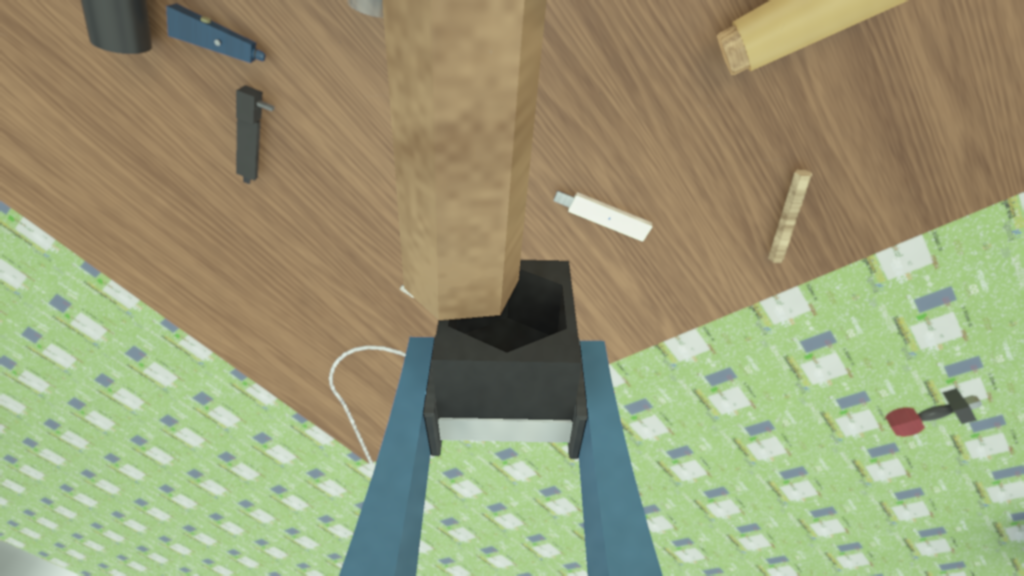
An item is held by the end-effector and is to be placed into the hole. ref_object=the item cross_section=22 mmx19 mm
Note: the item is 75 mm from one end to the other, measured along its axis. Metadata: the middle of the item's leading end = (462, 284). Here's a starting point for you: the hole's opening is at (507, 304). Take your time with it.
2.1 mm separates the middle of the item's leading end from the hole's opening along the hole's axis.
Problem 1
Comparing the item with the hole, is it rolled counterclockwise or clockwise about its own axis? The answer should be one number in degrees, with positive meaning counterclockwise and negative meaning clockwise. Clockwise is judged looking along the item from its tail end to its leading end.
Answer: -18
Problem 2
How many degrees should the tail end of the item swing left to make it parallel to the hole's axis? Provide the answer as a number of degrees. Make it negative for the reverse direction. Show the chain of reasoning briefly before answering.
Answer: Leading end at (462, 284)
30 mm back along its center line: (464, 133)
If it were straight, that would be at (454, 134)
The difference has a component of 10.0 px right
At about 6.48 px/mm, that's 10.0 / 6.48 = 1.5 mm
Its tail end leans asin(1.5 / 30) = 3° that way, so its leading end points left
Answer: 3
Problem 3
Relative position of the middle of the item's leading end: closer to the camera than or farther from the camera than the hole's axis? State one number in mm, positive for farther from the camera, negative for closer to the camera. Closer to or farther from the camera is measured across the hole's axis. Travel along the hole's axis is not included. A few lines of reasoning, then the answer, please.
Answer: Leading end at (462, 284), hole at (507, 304)
Gap along the axis ≈ 2.1 mm
Pushed straight in, it lands at (462, 292)
Its miss has a component of 13.1 px farther from the camera
Scale that way ≈ 3.43 px/mm
Offset = 13.1 / 3.43 = 3.8 mm
Answer: 3.8
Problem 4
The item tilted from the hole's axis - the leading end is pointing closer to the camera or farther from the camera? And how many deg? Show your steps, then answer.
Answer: Leading end at (462, 284)
30 mm back along its center line: (464, 133)
If it were straight, that would be at (454, 134)
The difference has a component of 1.2 px farther from the camera
At about 2.7 px/mm, that's 1.2 / 2.7 = 0.4 mm
Its tail end leans asin(0.4 / 30) = 1° that way, so its leading end points closer to the camera
Answer: 1° closer
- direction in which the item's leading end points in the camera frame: [-0.07, 0.78, 0.63]
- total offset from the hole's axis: 9.4 mm
